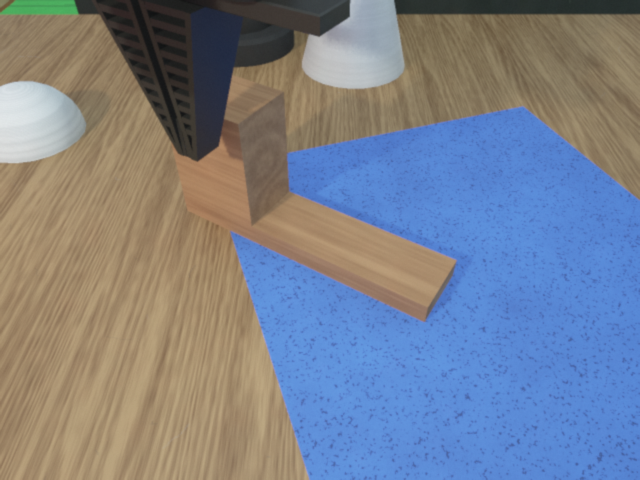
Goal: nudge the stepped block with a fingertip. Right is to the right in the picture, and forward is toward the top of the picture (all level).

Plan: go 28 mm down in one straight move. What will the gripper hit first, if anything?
Nothing
